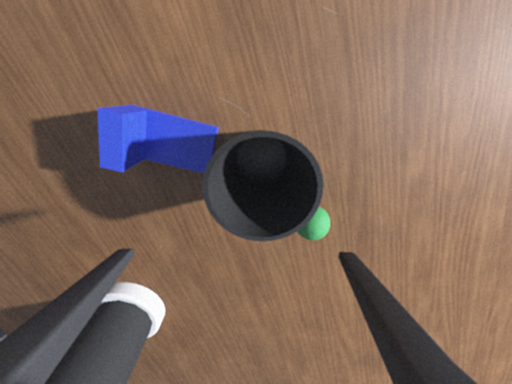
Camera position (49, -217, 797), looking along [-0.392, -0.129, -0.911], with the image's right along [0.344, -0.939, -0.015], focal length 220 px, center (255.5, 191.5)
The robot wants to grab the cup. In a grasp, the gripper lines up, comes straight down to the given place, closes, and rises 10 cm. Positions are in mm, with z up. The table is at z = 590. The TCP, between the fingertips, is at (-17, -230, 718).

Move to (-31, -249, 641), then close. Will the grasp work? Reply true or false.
false
